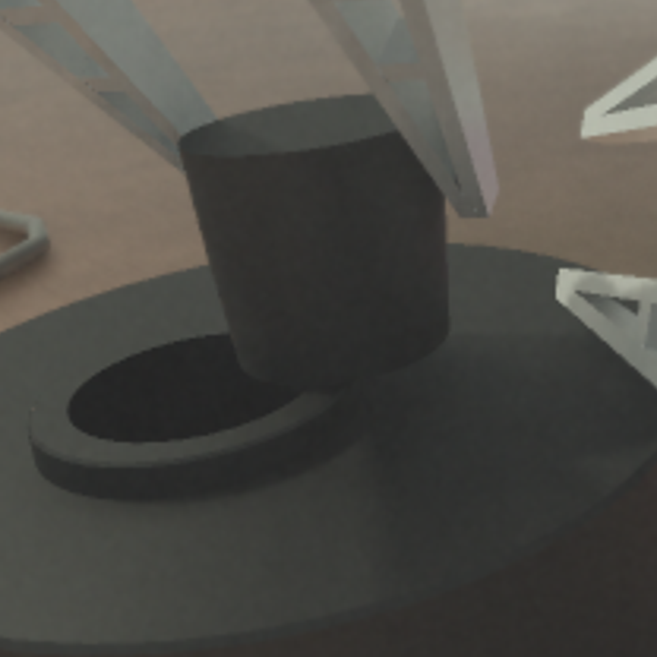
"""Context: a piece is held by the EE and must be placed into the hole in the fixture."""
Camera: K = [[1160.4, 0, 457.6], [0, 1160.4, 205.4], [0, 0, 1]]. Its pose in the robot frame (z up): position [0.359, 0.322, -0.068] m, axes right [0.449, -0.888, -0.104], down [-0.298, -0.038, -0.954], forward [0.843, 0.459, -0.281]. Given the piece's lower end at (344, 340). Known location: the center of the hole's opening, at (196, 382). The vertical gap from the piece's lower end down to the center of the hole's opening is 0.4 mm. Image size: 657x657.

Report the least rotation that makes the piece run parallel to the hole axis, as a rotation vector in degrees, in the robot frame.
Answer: [1, 0, 0]
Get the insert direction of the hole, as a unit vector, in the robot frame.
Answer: [0.00, 0.00, -1.00]
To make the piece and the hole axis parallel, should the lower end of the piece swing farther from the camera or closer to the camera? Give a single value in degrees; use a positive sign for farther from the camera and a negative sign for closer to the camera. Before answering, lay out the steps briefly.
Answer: If it were straight, the piece would be seen about 68° from end-on
It's seen about 68° from end-on
Its top leans 68 - 68 = 0°
Final answer: 0
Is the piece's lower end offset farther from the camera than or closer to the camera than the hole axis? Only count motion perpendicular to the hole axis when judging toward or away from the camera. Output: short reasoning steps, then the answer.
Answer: Lower end at (344, 340), hole at (196, 382)
Gap along the axis ≈ 0.4 mm
Pushed straight in, it lands at (345, 343)
Its miss has a component of 11.7 px farther from the camera
Scale that way ≈ 3.33 px/mm
Offset = 11.7 / 3.33 = 3.5 mm
Final answer: Farther
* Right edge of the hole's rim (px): (319, 359)
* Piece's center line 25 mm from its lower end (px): (311, 135)
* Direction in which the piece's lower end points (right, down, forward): [0.12, 0.95, 0.27]
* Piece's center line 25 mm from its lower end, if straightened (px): (315, 135)
